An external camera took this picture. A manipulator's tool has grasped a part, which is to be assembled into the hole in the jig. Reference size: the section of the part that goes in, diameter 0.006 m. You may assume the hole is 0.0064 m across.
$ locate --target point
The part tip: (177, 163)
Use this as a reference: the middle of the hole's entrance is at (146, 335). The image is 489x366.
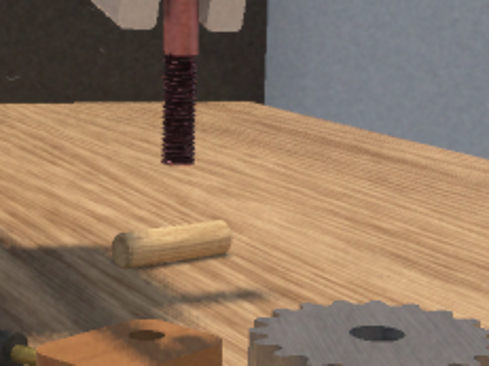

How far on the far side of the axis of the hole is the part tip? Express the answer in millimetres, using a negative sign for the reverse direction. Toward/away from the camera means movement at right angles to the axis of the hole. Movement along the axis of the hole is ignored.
2
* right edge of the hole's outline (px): (164, 335)
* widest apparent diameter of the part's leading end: 34 px
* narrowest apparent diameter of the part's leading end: 6 px
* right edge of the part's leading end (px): (194, 163)
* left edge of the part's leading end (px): (160, 162)
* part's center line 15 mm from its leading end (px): (179, 77)
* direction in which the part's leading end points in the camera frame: [-0.06, 0.97, 0.22]
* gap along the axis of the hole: 31 mm
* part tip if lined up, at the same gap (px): (150, 164)
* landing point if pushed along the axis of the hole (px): (173, 332)
